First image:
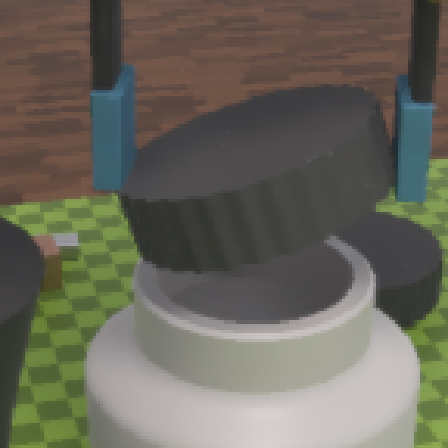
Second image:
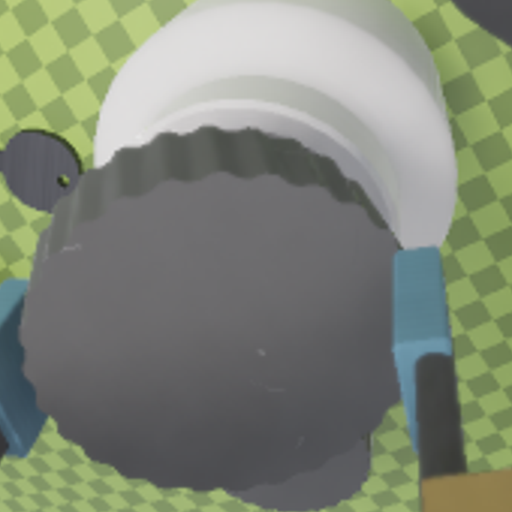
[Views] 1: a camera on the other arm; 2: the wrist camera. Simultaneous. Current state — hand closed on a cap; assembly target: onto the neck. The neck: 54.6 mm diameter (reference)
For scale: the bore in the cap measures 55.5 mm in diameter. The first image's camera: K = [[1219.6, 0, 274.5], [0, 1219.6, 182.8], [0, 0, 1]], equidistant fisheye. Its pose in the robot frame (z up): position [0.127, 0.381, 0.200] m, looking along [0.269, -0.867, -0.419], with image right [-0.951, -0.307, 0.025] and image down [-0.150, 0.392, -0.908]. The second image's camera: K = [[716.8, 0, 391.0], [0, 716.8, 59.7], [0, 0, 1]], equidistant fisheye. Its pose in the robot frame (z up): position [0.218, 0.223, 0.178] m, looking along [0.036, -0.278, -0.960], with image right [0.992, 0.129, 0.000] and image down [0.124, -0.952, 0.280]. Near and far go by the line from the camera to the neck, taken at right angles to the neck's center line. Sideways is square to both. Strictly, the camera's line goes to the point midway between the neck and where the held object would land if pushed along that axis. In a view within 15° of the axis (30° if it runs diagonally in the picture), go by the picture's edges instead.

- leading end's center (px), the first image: (266, 205)
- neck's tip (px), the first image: (254, 271)
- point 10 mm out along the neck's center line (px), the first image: (255, 232)
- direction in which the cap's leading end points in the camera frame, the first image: [0.29, 0.90, 0.34]
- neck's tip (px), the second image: (248, 243)
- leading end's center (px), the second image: (216, 297)
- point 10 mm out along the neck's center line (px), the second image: (238, 274)
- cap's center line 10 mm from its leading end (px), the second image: (223, 334)
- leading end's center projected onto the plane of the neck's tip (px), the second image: (235, 244)
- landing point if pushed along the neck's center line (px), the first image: (265, 272)
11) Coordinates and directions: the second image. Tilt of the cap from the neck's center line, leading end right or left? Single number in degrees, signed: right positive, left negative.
-17.5
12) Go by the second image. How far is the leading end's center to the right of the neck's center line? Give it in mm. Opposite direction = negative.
-2.2
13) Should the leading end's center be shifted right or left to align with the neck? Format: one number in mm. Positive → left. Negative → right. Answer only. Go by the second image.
-2.2
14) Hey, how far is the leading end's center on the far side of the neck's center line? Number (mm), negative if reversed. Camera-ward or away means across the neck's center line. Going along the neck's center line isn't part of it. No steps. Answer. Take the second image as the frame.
+1.1
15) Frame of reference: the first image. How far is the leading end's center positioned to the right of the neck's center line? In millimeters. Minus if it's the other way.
+2.4
